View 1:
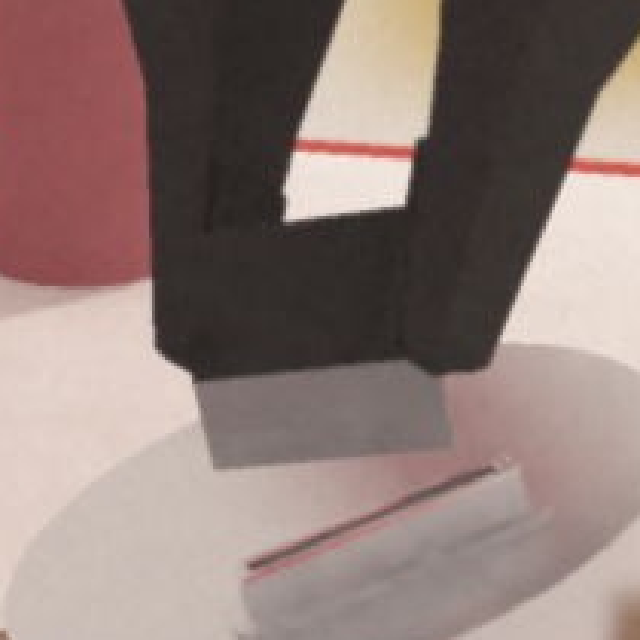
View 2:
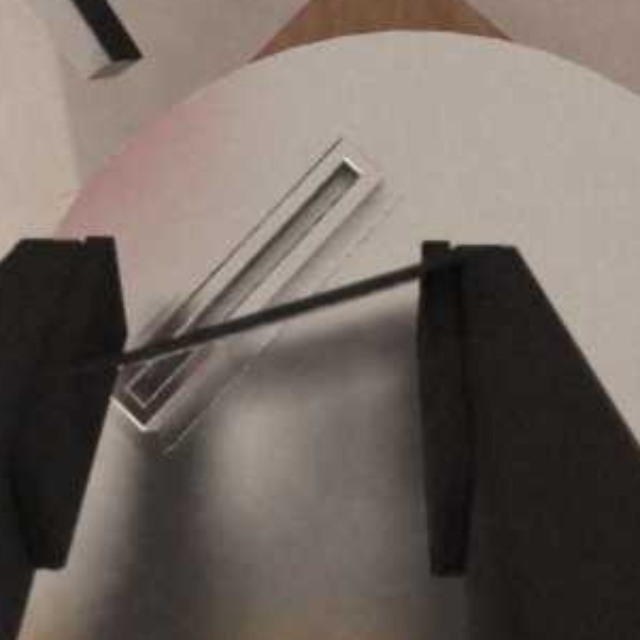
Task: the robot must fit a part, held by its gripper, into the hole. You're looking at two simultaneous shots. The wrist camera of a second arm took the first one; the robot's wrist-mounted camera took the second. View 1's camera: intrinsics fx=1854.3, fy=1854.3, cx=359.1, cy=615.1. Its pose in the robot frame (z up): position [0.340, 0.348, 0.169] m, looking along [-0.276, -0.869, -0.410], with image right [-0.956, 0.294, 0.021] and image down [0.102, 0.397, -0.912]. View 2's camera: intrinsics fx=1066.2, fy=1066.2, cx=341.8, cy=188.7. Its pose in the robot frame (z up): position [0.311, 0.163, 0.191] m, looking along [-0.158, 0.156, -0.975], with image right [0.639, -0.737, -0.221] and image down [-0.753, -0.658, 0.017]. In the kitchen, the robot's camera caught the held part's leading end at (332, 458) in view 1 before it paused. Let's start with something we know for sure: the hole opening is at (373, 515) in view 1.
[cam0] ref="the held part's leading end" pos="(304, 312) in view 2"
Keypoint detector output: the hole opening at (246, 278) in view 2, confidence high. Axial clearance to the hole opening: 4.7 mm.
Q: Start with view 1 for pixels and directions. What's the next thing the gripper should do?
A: Tilt the part's back end 5° left and 3° towards the camera, pivoting on its leading end. Roll it 31° counterclockwise, as seen from its back end. Move the part 2.2 mm right and 6.1 mm towards the camera. Then guide it straight in.
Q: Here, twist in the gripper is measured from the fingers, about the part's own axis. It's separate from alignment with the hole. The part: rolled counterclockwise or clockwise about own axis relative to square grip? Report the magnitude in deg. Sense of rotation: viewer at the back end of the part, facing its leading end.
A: counterclockwise, 17°
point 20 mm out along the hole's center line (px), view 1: (317, 339)
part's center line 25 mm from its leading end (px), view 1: (281, 226)
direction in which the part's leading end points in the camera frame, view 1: [0.20, 0.88, 0.42]
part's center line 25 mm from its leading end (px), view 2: (270, 311)
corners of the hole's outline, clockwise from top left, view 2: (343, 159), (359, 173), (143, 404), (128, 388)
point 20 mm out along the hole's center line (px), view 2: (217, 240)
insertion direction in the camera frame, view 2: [0.01, 0.22, 0.98]
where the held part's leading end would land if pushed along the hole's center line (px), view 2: (307, 317)
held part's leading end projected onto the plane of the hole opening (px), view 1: (345, 498)
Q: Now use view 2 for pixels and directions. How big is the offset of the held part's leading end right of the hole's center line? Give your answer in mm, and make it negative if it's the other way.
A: +5.5
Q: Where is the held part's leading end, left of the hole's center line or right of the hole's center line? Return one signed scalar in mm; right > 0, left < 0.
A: +5.5
